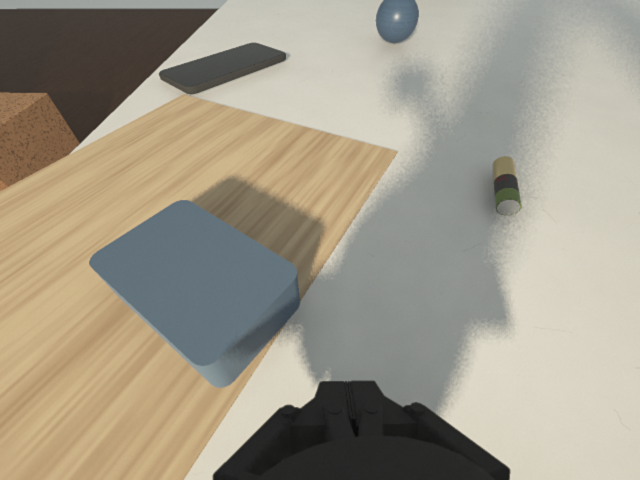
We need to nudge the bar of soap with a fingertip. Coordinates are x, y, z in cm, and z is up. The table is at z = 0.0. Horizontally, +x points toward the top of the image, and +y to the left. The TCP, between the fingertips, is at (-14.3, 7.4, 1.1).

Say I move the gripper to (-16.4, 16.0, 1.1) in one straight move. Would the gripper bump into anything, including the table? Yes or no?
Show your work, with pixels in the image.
Path of the gripper's tip: (347, 398) to (105, 465)
Height above the table: 1.1 cm to 1.1 cm
Nothing is in the way.
Answer: No
